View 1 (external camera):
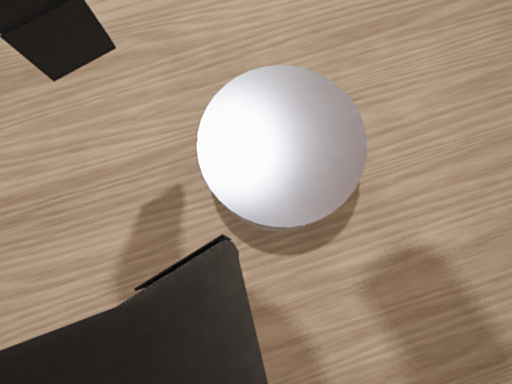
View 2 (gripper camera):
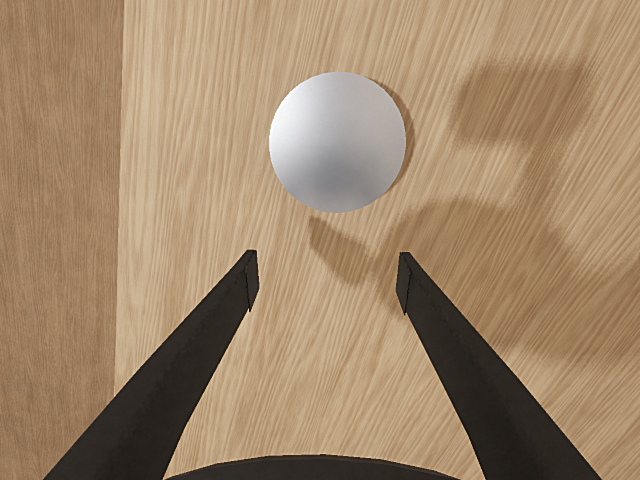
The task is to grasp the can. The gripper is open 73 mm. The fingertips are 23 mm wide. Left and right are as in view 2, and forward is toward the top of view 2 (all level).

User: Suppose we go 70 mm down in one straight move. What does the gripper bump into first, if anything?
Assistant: Nothing
